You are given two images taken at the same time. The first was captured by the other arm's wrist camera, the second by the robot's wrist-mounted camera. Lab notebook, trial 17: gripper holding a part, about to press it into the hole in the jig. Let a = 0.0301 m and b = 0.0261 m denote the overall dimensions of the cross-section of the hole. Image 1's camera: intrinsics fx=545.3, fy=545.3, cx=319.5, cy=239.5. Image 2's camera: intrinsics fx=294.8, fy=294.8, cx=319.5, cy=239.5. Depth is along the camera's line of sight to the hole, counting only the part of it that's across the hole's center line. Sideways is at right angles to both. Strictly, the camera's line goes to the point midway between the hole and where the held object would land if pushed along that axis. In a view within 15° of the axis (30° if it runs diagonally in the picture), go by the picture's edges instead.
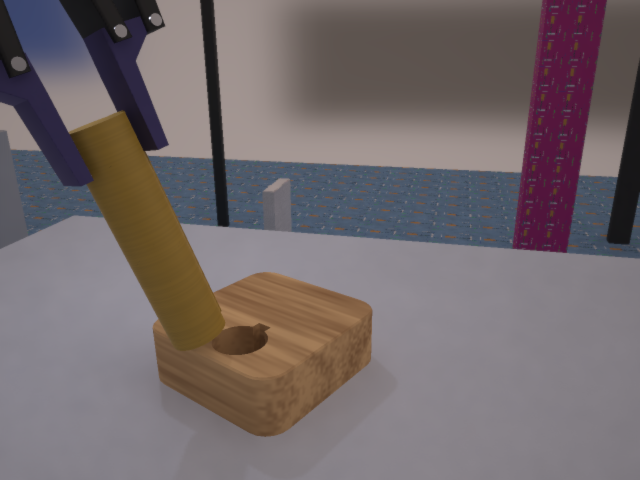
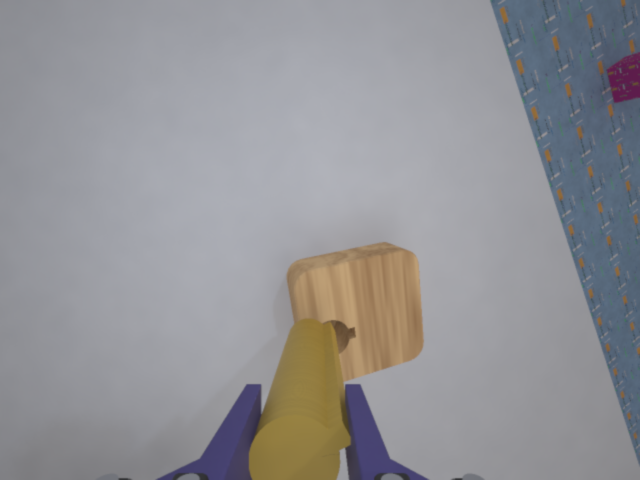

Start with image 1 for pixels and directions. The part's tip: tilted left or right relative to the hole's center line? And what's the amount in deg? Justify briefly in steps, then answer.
Tip at [199, 332]
50 mm back along its center line: [149, 235]
If it were straight, that would be at [188, 226]
The difference has a component of 39.9 px left
At about 2.5 px/mm, that's 39.9 / 2.5 = 16.0 mm
Its back end leans asin(16.0 / 50) = 19° that way, so its tip points right
Answer: 19 degrees right

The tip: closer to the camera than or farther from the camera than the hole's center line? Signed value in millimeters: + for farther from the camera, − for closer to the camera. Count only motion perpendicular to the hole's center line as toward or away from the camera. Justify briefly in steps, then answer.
Image 1: tip at [199, 332], hole at [239, 339]
Image 2: tip at [308, 338], hole at [331, 339]
Let g be the gap along the axis, d the offset away from image 1's camera, and s the offset to the right in image 1
s ≈ -17.8 mm
In image 1 it looks 4.7 mm out along the axis: 0.86 g + 0.5 d + 0.02 s = 4.7
In image 2 it looks -11.4 mm across the axis (right is positive): 0.88 d + 0.48 s = -11.4
Solving: g = 7.8 mm, d = -3.2 mm
Answer: -3.2

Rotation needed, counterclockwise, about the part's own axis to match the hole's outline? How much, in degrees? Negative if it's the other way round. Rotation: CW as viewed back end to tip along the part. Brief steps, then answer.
Across its tip, its midline runs from [177, 335] to [221, 330]
Matched to the hole, that would run from [182, 329] to [216, 336]
So it's rolled about 19° counterclockwise
Answer: -19
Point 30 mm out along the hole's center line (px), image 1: [235, 280]
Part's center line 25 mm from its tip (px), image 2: [306, 355]
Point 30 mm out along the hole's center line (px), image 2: [347, 365]
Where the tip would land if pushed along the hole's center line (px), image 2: [305, 332]
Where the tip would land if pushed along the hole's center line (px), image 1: [200, 348]

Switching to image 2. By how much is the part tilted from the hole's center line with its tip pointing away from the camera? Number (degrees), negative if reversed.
16

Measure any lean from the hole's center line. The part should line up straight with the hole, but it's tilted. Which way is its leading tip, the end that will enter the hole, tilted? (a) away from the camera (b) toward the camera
a
